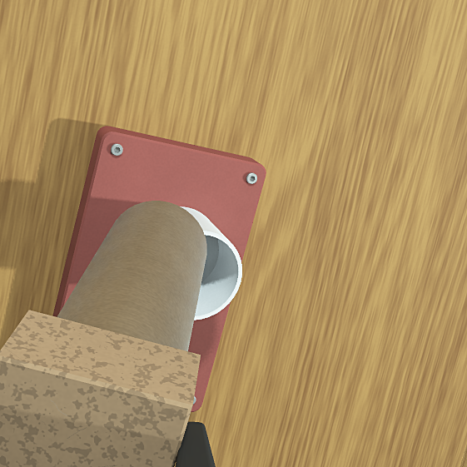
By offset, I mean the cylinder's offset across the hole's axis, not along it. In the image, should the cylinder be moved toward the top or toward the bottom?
Bottom

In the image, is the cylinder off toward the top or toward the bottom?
Top

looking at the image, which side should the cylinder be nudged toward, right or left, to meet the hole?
right

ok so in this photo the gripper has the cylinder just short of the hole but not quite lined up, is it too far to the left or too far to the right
too far to the left

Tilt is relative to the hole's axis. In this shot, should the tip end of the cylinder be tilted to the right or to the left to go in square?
It should be tilted to the left.

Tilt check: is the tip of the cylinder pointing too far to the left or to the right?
right

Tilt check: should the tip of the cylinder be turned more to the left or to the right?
left
